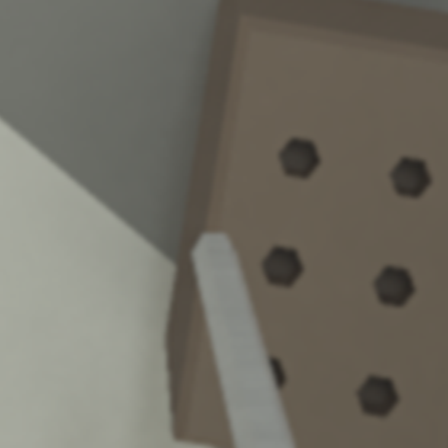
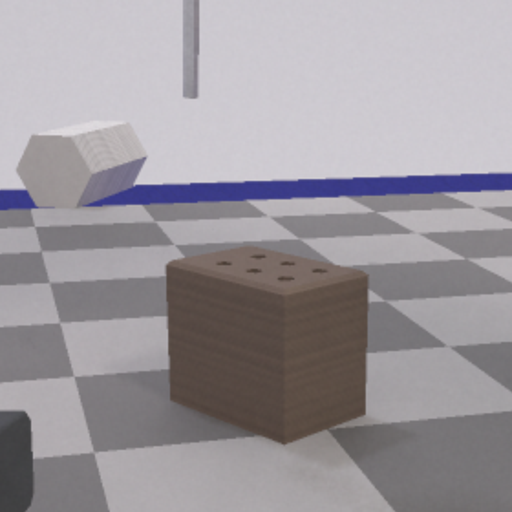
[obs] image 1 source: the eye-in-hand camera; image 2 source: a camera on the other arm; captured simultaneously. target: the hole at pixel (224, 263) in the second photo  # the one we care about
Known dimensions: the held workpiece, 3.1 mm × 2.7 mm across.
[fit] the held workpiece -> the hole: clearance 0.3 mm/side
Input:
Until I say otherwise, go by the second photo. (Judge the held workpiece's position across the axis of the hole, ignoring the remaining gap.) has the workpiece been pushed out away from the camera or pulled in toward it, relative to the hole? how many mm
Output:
pulled in toward the camera, 6.7 mm
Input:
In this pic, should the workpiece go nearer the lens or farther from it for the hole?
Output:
Farther
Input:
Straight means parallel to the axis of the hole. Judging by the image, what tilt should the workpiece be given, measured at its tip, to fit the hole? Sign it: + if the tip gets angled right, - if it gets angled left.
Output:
2°
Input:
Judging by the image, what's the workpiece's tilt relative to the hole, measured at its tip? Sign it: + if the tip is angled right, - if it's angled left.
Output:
-2°
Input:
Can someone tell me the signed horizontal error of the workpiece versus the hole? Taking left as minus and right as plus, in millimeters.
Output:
-6.1 mm
